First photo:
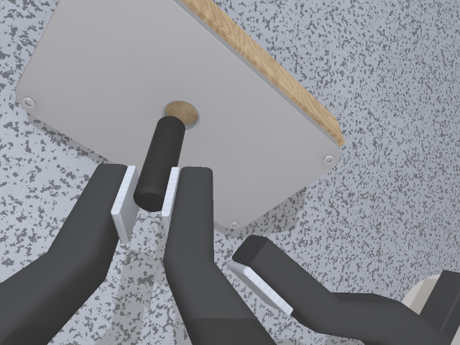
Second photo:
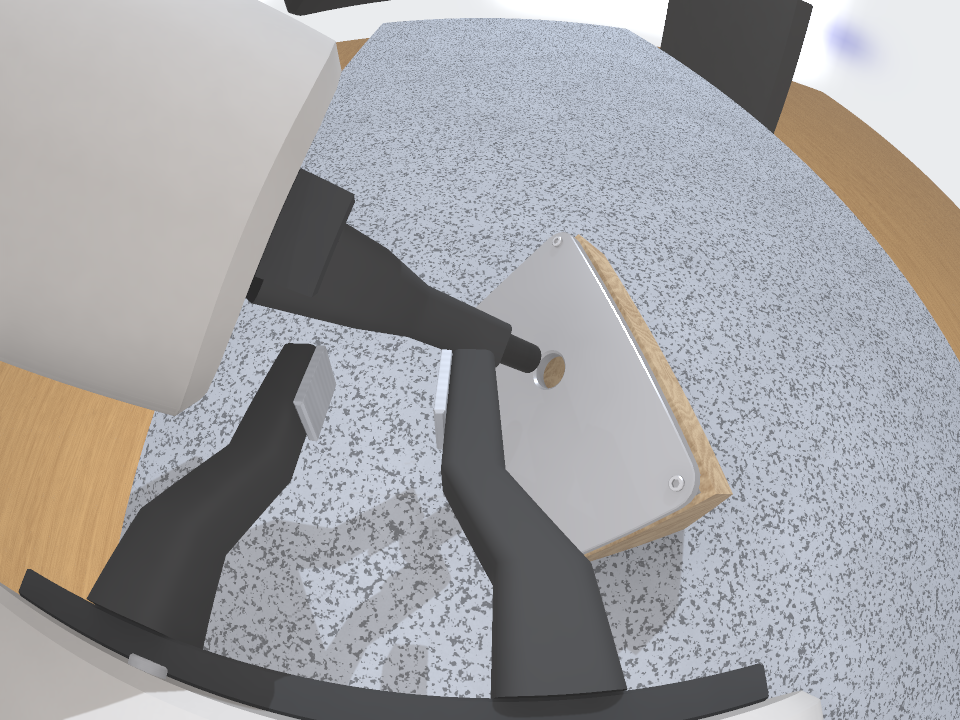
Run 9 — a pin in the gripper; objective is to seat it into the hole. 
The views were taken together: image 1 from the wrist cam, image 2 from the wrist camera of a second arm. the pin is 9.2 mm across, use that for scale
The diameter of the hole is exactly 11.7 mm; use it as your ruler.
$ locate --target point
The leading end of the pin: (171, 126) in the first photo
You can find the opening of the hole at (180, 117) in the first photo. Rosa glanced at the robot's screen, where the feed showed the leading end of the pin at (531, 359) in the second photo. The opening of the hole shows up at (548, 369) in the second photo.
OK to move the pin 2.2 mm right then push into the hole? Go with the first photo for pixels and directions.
Yes. It's already straight, so go ahead.

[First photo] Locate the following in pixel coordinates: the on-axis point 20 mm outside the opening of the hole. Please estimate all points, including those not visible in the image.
(171, 154)

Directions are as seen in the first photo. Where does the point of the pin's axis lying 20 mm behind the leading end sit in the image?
(160, 166)

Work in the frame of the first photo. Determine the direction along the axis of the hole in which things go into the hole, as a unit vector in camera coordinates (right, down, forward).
[0.03, -0.67, 0.74]

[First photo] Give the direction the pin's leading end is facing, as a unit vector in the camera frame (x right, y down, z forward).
[0.03, -0.67, 0.74]

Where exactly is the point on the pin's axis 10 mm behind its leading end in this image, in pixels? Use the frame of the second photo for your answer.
(510, 350)

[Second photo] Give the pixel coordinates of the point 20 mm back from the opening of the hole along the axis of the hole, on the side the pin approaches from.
(505, 352)

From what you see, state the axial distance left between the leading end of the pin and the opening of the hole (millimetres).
6.9

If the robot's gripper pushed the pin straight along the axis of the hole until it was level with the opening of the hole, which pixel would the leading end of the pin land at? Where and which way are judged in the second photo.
(545, 365)

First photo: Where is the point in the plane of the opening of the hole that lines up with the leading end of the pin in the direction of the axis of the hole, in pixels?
(174, 114)
